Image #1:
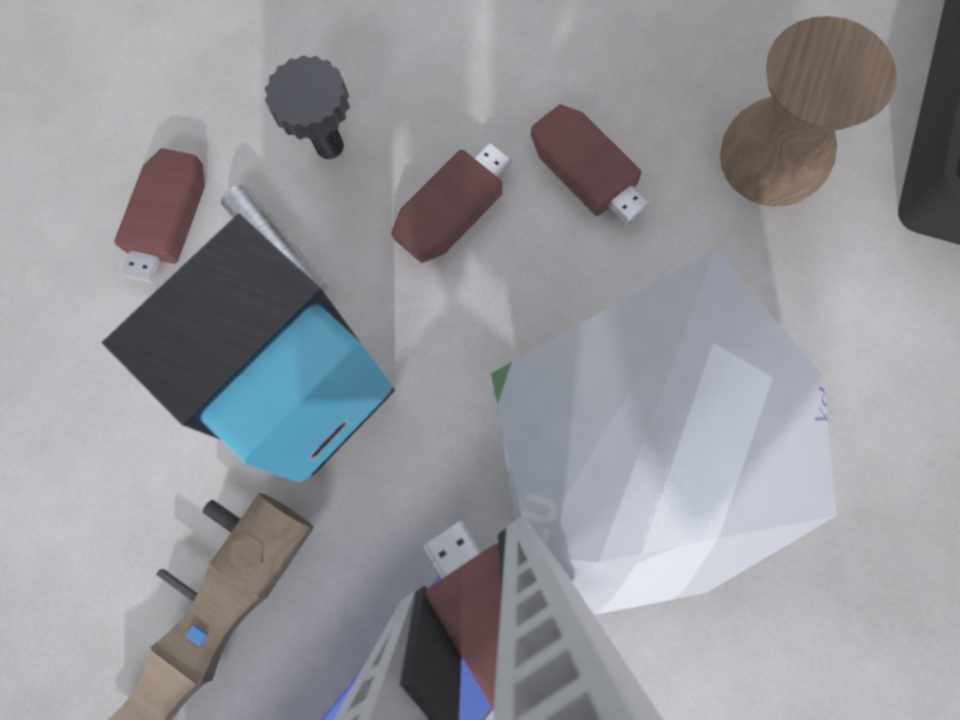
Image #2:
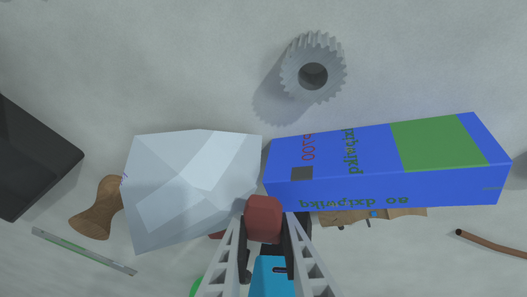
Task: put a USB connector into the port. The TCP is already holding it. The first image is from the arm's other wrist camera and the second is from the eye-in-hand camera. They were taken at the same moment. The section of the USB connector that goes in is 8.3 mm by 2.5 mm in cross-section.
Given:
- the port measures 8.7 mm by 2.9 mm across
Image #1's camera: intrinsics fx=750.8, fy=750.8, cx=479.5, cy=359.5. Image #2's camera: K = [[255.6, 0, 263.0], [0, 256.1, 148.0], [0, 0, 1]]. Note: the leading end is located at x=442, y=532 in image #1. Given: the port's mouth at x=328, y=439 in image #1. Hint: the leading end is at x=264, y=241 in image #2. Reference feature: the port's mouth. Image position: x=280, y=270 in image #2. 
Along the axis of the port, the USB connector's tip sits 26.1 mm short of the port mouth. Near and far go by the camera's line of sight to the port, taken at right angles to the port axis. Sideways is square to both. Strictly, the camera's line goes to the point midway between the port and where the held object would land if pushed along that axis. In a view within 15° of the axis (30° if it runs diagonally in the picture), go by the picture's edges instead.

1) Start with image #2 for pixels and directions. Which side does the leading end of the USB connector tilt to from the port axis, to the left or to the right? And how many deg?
9° left
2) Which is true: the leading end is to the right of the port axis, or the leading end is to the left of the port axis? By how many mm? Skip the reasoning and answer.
0.9 mm left
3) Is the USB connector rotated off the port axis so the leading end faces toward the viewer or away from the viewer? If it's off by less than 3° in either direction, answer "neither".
Away
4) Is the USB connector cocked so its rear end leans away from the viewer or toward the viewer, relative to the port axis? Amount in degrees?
12° toward
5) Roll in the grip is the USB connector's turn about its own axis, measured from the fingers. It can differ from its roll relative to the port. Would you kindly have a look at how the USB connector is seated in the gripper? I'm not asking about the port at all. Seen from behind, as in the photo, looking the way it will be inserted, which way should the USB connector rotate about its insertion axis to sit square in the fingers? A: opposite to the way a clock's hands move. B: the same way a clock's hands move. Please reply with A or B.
A
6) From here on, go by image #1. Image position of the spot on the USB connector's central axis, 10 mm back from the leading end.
x=472, y=582
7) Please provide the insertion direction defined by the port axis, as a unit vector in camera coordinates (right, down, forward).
[-0.73, -0.65, 0.20]
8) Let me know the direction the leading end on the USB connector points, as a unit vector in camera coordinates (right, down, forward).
[-0.53, -0.78, 0.32]
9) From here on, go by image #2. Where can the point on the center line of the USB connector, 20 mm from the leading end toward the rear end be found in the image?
x=263, y=221
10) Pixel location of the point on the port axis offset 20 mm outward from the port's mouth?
x=271, y=250
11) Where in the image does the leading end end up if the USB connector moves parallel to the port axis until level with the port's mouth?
x=276, y=266
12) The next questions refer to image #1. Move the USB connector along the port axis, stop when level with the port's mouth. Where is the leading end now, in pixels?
x=338, y=432
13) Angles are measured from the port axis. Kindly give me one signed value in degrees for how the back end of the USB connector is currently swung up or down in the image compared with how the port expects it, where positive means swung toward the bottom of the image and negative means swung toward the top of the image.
+15°
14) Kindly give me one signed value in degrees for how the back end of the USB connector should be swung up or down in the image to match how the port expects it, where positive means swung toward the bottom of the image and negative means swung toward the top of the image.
-15°
